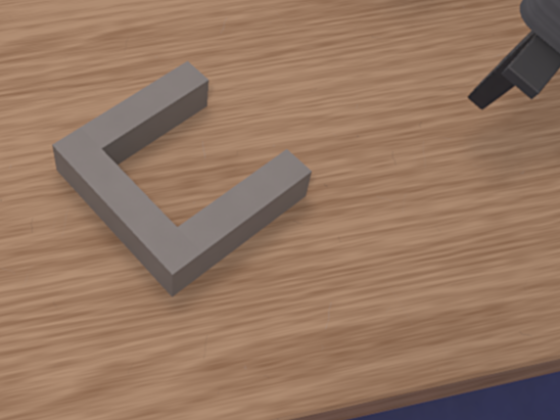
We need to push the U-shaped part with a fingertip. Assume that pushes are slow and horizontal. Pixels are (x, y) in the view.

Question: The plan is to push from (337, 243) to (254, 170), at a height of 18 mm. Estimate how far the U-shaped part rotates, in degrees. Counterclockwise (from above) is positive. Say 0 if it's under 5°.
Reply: 13
